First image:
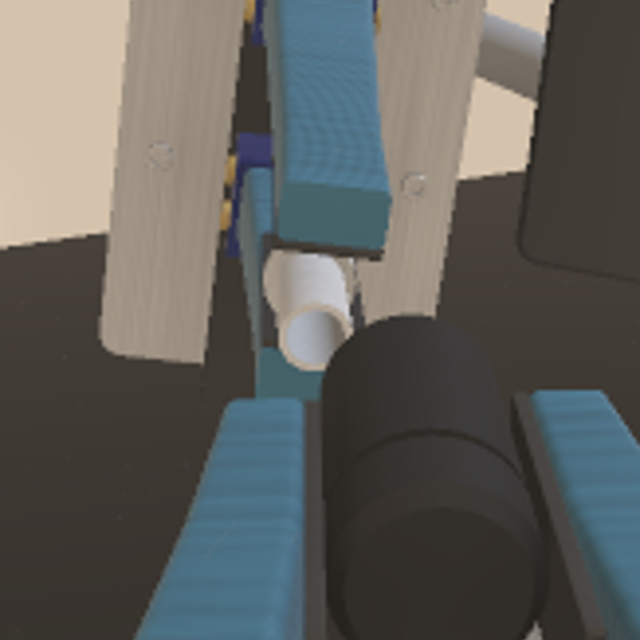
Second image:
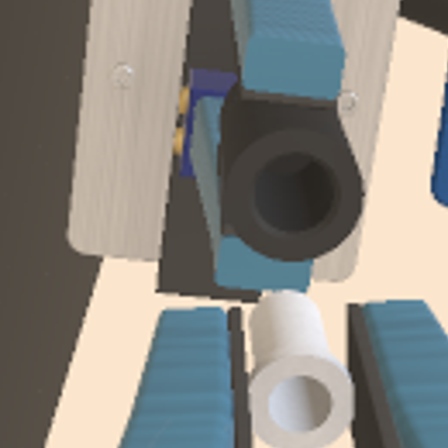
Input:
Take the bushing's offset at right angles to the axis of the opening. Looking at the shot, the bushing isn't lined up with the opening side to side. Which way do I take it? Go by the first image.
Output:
Right
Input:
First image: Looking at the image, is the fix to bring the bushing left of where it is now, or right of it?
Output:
The fix is to bring it right.
